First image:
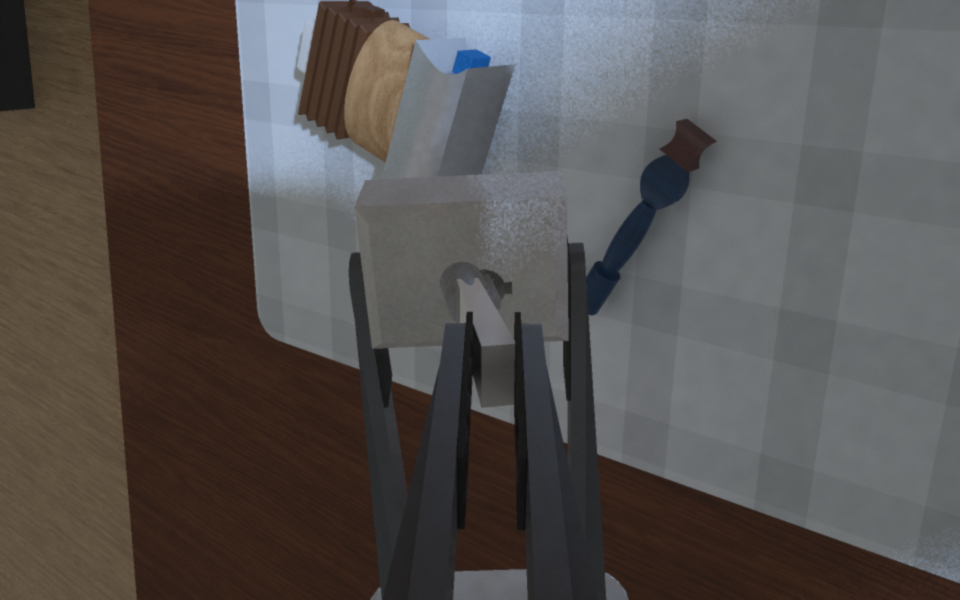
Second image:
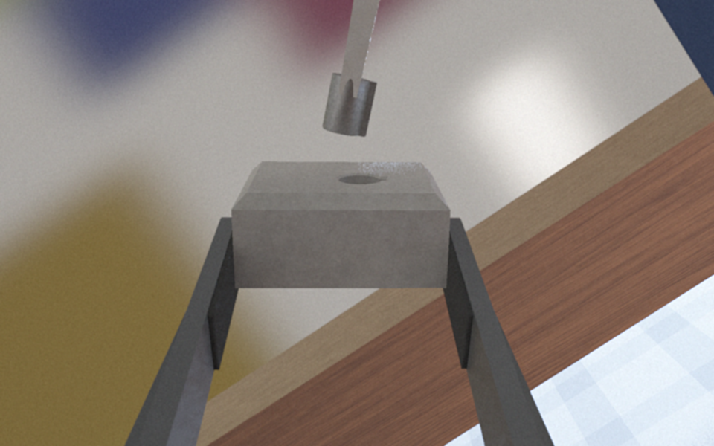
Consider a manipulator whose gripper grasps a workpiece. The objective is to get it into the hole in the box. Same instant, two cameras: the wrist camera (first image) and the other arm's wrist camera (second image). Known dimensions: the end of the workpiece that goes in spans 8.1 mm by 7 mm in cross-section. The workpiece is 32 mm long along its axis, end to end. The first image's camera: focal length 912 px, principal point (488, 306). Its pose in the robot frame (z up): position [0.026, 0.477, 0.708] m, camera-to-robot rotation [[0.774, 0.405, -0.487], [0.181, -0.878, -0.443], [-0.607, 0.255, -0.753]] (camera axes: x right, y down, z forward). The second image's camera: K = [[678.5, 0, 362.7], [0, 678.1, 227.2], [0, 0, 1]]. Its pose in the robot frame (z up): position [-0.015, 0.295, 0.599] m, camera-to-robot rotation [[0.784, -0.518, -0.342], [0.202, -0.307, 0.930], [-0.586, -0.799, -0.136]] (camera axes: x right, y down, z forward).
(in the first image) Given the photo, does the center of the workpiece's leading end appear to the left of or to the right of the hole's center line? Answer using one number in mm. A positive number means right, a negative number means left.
-3.9
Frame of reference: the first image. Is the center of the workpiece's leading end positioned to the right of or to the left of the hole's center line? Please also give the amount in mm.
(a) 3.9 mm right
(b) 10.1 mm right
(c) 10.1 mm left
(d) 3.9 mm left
d
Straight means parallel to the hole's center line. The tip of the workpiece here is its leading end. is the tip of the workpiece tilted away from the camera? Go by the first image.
yes
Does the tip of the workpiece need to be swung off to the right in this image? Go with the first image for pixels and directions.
Yes.
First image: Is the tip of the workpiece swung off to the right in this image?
No.
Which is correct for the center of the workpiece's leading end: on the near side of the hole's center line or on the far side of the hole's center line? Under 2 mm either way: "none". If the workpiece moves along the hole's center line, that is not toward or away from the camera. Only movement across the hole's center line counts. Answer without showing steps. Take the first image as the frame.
near side
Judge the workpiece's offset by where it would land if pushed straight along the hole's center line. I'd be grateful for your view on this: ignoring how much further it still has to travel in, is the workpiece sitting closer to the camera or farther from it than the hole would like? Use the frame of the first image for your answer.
closer
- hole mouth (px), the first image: (484, 290)
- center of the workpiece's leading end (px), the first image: (461, 280)
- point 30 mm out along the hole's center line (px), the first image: (480, 381)
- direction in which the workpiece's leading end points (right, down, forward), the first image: [-0.18, -0.42, 0.89]
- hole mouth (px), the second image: (359, 178)
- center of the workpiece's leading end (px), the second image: (340, 131)
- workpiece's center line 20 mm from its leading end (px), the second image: (363, 18)
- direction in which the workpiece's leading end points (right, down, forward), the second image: [-0.20, 0.94, 0.29]
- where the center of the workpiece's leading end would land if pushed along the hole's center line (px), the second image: (340, 171)
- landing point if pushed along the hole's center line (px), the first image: (462, 262)
